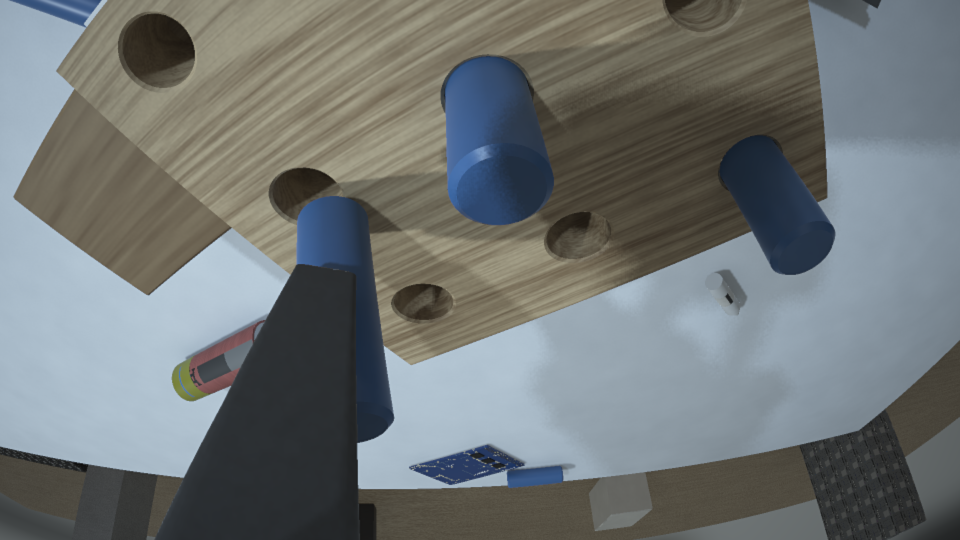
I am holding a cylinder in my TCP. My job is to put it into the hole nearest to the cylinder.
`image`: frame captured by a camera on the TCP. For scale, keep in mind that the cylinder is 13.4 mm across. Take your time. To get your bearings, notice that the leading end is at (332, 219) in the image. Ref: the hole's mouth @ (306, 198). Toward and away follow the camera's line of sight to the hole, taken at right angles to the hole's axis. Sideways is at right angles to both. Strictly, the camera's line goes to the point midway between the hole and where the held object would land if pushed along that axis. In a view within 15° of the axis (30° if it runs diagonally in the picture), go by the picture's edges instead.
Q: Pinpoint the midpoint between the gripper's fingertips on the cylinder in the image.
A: (325, 308)
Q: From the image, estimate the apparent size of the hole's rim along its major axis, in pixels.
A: 72
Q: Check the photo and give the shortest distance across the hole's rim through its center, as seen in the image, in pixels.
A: 54
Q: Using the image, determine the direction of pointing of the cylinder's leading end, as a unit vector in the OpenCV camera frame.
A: [-0.22, -0.76, 0.62]
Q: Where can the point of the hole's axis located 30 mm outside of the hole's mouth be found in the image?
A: (276, 331)
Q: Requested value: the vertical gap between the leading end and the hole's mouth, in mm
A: 2.0
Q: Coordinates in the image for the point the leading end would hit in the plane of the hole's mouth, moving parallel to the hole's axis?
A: (334, 211)
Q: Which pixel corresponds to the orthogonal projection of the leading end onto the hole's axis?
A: (305, 205)
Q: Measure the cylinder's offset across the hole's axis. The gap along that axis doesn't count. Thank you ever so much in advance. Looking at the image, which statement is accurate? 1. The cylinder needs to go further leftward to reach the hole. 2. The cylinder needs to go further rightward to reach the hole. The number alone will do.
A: 1
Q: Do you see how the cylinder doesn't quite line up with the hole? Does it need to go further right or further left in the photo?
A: It needs to go further left.
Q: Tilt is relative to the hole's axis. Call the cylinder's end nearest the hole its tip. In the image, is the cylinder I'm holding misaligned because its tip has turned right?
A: No
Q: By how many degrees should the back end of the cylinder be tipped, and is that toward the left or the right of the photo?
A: 9.2°, toward the left.
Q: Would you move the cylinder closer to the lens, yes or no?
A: Yes
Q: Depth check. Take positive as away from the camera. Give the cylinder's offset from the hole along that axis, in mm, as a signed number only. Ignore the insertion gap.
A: +1.8
